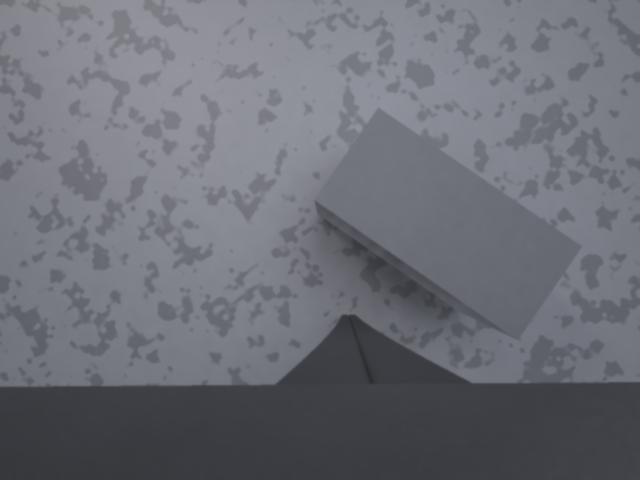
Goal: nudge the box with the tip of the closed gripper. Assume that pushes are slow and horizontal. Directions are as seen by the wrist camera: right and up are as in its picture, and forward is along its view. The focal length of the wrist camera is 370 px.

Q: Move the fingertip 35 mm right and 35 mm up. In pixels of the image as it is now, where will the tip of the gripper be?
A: [428, 245]

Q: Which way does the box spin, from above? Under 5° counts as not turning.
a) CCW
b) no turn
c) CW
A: a
